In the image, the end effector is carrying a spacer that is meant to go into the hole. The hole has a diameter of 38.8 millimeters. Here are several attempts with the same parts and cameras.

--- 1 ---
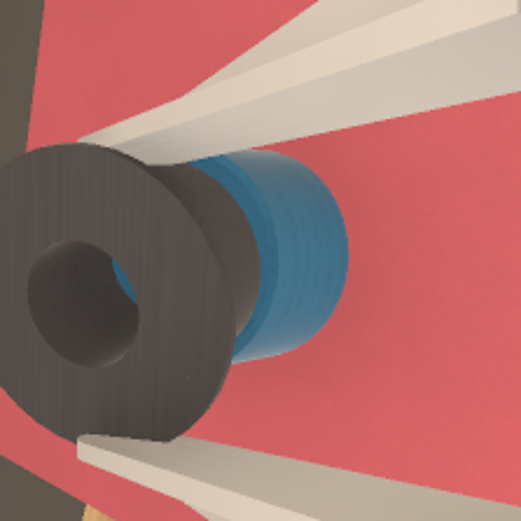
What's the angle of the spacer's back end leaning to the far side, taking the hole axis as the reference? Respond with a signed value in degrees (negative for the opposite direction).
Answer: -8
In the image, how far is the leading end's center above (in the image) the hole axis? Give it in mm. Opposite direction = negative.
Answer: 0
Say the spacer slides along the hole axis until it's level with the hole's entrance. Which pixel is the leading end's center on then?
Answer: (192, 259)

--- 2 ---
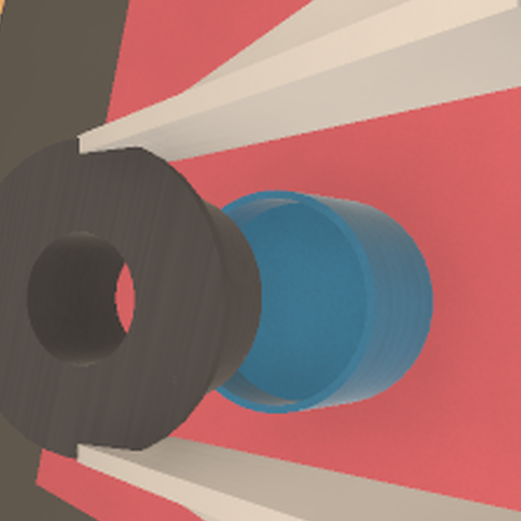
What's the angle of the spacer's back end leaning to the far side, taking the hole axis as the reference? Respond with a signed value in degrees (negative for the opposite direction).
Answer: -6
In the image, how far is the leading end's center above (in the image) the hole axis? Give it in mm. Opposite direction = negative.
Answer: 1
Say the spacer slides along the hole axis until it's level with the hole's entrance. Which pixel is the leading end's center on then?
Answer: (233, 297)

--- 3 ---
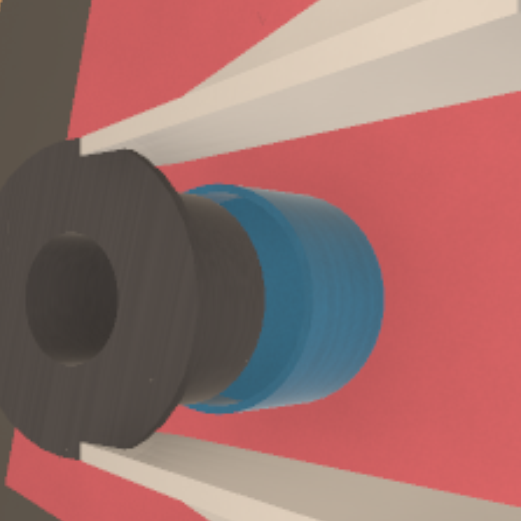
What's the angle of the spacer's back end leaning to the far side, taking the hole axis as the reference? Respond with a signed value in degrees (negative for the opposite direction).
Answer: 0
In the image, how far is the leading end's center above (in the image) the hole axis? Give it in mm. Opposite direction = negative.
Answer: 0
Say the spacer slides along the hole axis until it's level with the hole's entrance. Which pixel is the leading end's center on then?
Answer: (210, 299)

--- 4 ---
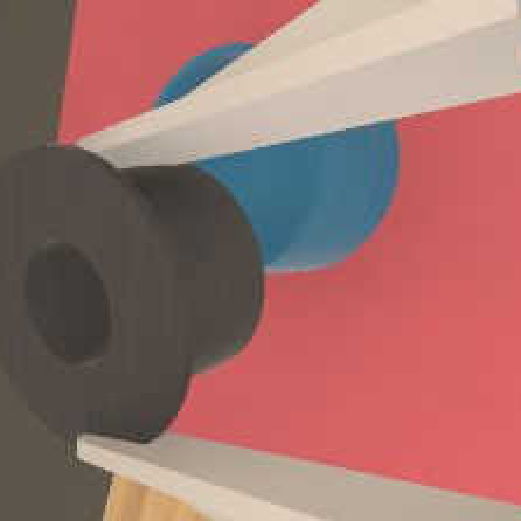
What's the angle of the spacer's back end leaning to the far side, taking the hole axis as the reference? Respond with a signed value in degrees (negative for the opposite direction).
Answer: 4
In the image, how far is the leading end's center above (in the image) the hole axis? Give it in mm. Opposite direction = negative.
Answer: -19
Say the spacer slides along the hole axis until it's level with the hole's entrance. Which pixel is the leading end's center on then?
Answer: (227, 263)

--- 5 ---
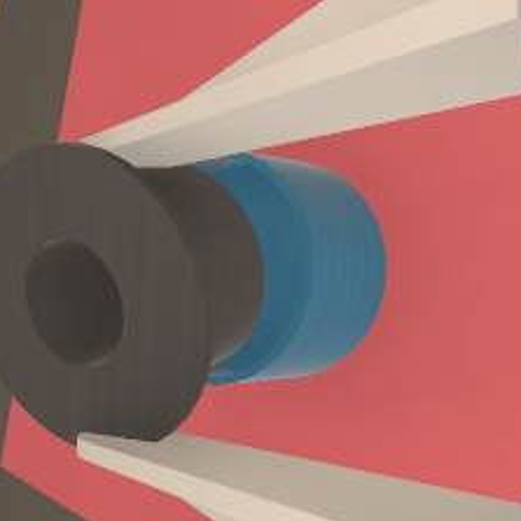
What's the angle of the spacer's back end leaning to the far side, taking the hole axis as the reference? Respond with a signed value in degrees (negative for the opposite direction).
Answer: -2
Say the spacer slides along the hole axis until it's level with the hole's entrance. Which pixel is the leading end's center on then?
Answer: (196, 266)

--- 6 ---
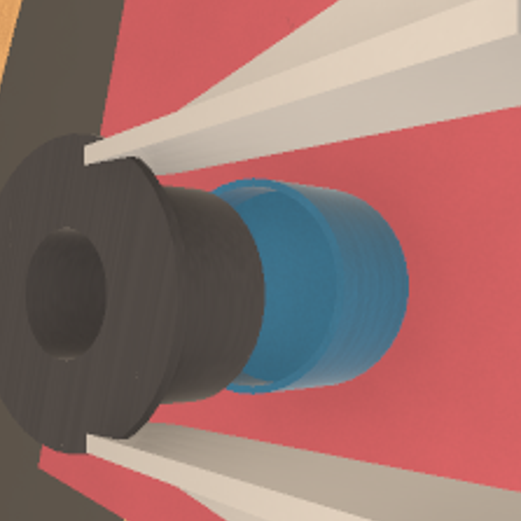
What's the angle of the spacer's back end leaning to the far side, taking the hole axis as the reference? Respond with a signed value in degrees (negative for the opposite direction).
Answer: 6
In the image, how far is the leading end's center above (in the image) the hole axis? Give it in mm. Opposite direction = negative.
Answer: -2
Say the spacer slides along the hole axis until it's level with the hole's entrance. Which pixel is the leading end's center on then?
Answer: (262, 295)

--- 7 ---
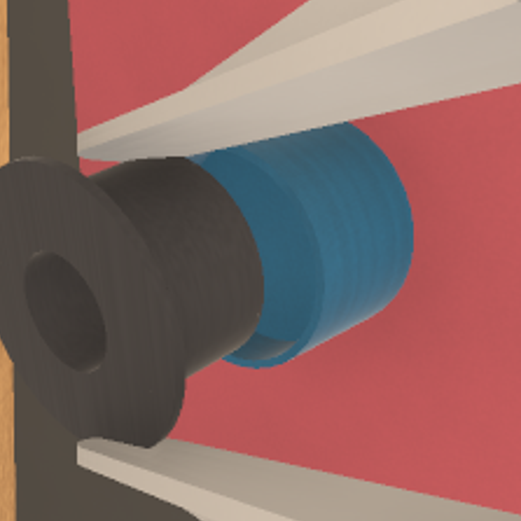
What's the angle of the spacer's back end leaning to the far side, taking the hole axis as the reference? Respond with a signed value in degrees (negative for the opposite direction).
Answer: 2
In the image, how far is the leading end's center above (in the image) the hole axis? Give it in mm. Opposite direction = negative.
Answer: 3
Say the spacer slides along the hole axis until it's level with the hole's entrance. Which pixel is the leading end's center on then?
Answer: (218, 240)

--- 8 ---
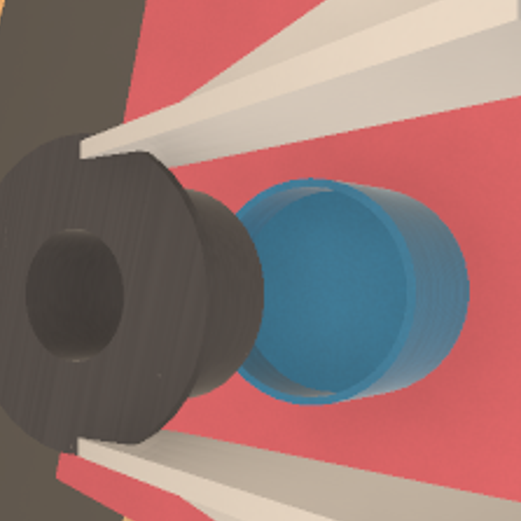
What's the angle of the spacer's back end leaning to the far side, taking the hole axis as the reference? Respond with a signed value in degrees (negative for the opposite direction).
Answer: 0
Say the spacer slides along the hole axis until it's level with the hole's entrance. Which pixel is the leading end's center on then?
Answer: (245, 292)
